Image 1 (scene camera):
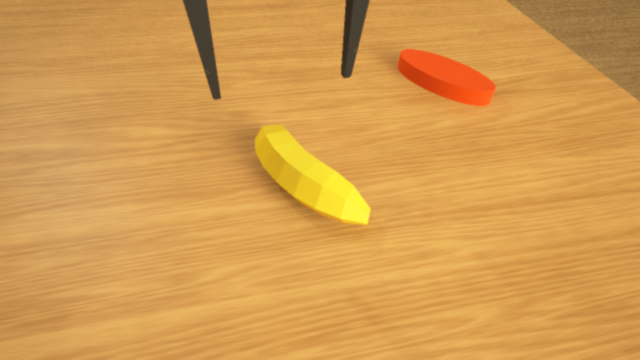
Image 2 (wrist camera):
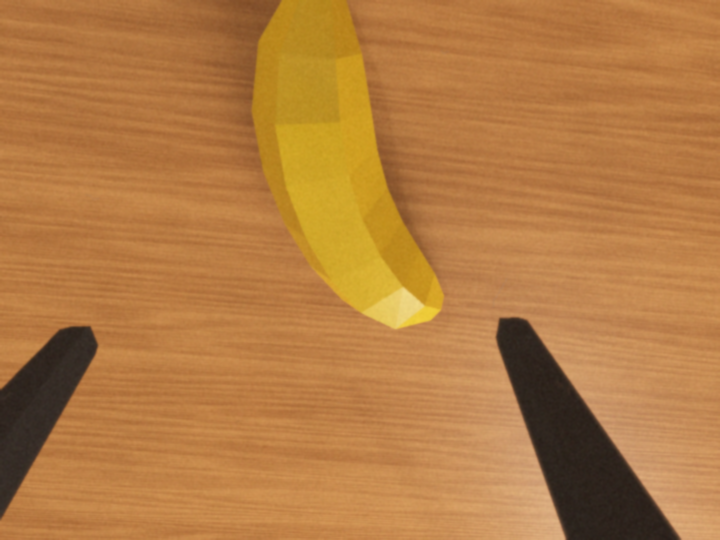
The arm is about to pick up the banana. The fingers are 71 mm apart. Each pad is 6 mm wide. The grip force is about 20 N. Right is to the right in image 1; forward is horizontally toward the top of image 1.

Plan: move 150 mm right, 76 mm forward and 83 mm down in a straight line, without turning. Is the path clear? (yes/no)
no
